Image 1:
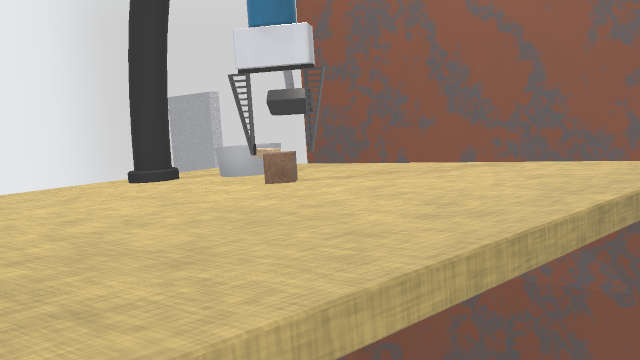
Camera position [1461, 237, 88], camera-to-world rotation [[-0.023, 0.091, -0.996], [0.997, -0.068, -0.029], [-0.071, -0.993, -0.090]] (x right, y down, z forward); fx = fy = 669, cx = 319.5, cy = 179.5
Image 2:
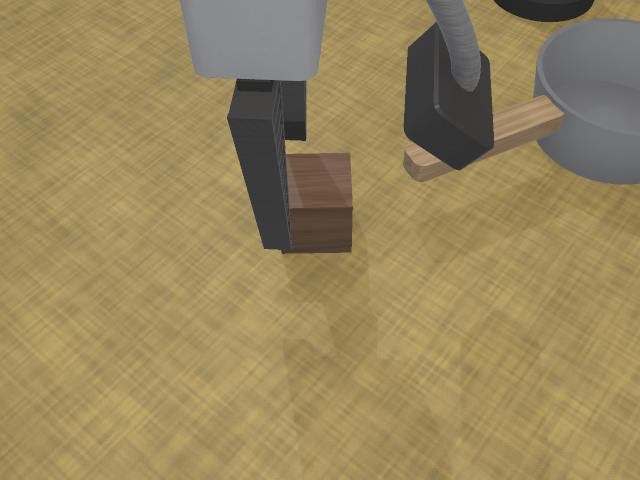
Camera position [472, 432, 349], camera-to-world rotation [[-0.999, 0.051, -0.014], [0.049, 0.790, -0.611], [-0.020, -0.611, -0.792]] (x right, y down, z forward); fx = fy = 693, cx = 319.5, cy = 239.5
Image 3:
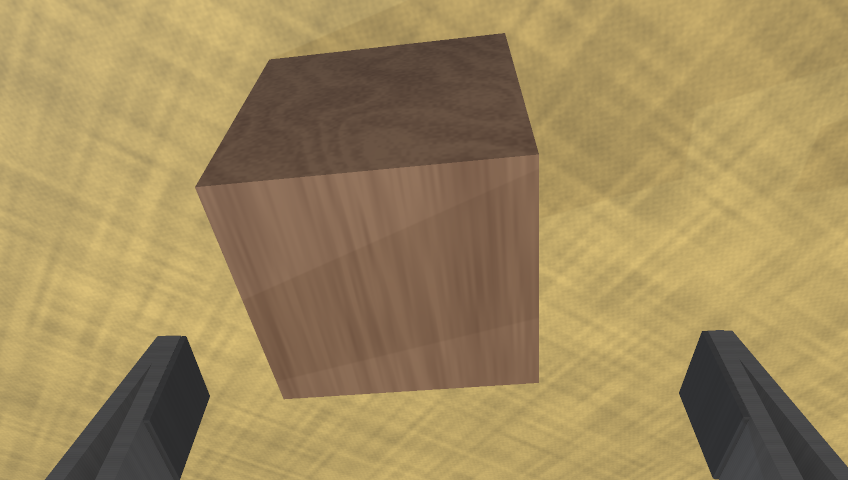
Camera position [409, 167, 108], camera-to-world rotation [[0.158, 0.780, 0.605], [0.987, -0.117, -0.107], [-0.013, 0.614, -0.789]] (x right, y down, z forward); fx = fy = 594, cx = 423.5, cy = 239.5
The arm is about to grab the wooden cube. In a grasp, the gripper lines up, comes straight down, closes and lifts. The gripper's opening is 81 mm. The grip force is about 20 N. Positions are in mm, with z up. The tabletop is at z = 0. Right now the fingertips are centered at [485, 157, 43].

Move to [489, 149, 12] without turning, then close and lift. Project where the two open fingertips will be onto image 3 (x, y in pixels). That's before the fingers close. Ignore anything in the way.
[216, 269] and [597, 264]

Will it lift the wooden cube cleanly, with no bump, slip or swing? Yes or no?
Yes

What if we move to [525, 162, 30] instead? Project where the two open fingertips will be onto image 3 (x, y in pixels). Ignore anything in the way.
[312, 433] and [675, 431]

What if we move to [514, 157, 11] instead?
[287, 342] and [629, 339]
